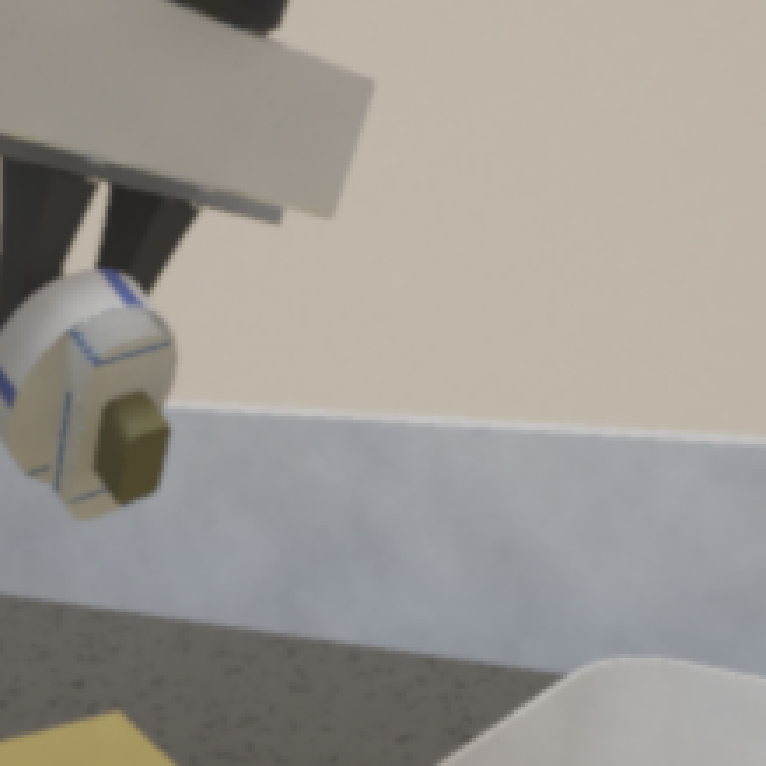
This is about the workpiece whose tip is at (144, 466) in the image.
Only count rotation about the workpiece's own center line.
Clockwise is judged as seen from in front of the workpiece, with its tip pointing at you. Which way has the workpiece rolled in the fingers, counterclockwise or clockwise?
counterclockwise
